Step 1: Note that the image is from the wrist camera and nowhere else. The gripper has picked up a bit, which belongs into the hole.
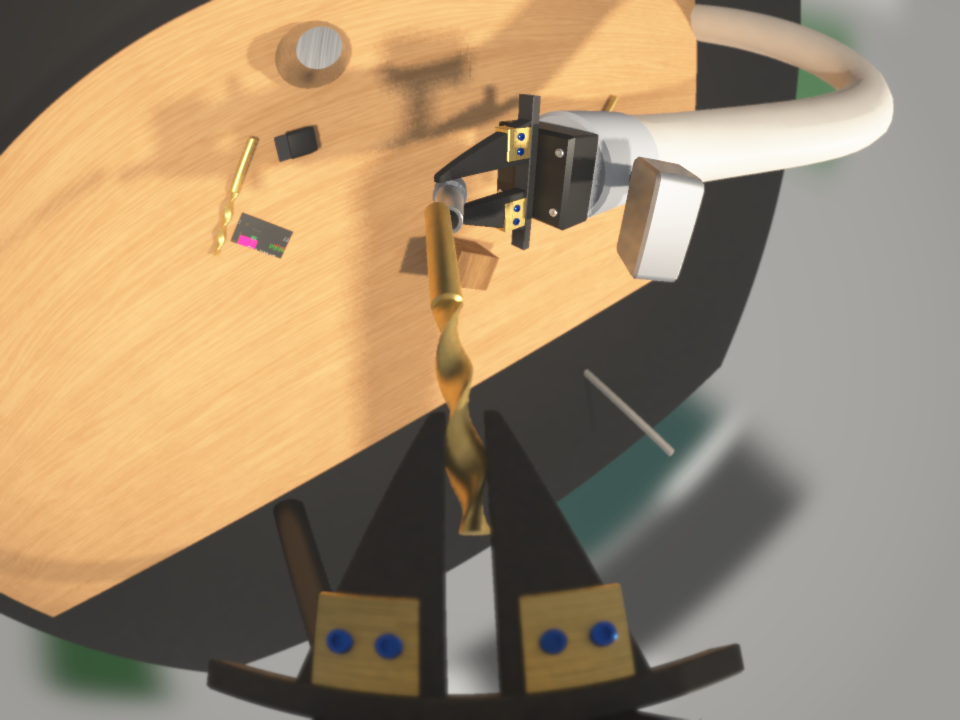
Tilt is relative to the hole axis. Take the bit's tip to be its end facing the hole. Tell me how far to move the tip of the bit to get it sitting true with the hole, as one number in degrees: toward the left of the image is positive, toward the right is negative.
-8°

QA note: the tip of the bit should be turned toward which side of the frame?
Right

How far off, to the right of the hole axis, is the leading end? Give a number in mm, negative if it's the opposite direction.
-4.2

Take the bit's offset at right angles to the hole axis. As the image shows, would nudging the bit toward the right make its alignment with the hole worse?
No

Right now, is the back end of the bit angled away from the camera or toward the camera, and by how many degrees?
Away from the camera, 10 degrees

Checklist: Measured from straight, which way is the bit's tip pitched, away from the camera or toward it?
The tip is pitched 10° toward the camera.

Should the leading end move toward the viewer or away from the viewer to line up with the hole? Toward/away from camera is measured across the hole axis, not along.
away

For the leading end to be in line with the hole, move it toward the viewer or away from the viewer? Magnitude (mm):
away, 6.7 mm
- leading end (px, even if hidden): (437, 211)
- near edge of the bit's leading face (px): (438, 202)
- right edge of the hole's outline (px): (458, 222)
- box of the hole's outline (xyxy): [434, 210, 458, 231]
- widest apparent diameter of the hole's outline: 24 px
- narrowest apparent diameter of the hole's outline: 22 px
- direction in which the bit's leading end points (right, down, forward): [-0.14, -0.82, 0.56]
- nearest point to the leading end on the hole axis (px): (446, 228)
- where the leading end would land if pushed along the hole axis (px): (438, 204)
